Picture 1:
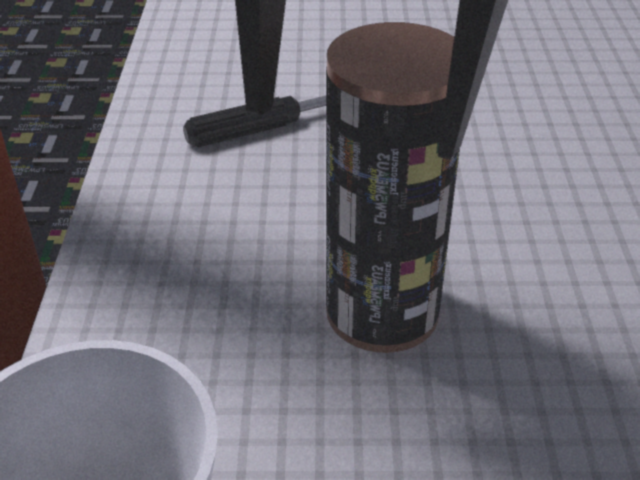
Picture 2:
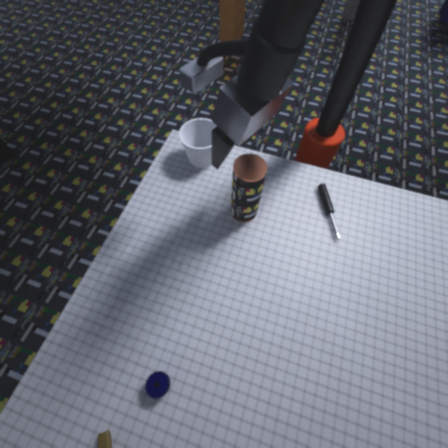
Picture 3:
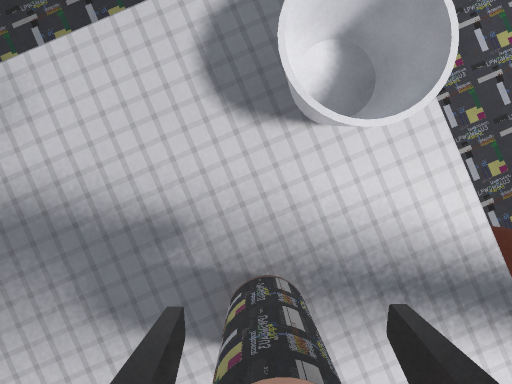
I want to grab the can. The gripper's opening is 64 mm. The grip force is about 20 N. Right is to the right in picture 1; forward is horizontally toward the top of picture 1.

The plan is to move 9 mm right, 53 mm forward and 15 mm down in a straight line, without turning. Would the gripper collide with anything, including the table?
Yes
